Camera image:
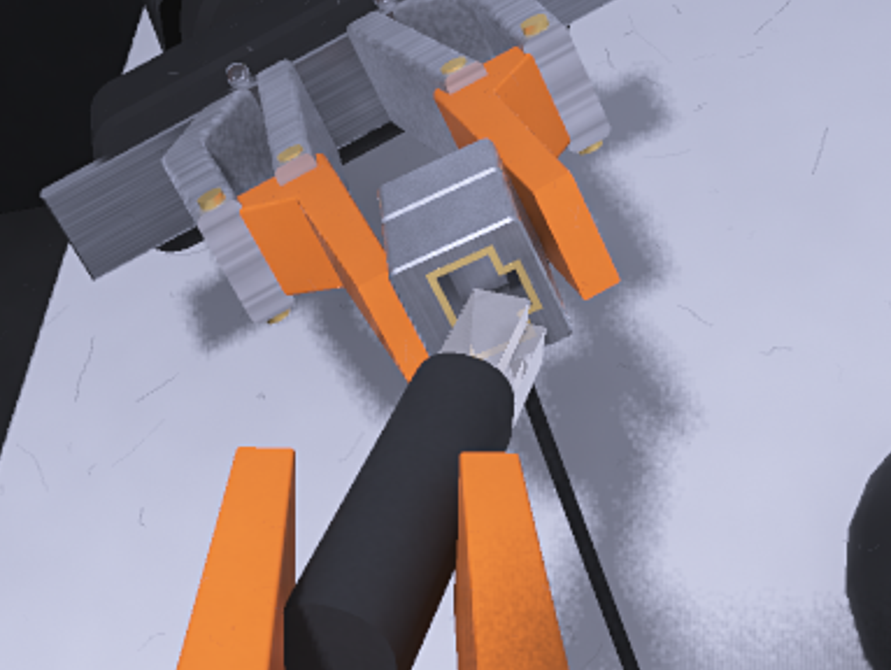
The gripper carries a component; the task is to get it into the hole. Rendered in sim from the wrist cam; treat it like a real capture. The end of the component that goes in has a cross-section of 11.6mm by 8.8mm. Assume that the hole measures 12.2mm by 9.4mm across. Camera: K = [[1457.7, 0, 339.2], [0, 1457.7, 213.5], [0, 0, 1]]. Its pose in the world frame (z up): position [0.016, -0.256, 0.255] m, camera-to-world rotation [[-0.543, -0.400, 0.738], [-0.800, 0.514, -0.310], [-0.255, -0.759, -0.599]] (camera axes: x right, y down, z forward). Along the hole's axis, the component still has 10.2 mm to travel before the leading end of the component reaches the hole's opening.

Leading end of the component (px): (499, 334)
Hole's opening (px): (481, 305)
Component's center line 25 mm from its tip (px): (437, 458)
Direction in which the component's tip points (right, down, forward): [0.35, -0.45, 0.82]
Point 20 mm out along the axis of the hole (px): (501, 384)
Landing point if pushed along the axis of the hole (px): (488, 296)
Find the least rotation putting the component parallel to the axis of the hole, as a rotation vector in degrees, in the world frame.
[5, -3, 22]
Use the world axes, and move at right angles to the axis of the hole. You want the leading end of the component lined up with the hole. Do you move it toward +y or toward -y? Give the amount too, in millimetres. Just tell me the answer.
1.1 mm +y
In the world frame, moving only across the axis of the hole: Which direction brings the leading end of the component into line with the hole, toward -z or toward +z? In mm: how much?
1.0 mm -z
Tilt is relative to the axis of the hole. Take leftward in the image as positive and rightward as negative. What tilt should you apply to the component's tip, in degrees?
22.4°
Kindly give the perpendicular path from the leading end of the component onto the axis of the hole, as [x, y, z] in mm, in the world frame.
[0.3, 1.1, -1.0]
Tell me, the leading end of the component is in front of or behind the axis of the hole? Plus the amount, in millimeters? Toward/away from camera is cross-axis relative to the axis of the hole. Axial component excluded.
1.0 mm in front
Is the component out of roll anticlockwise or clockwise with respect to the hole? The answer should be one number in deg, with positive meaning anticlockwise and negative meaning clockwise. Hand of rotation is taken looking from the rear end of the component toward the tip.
-28.3
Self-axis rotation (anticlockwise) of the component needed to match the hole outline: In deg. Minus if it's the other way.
28.3
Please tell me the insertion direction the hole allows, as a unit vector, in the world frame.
[0.85, -0.47, -0.25]
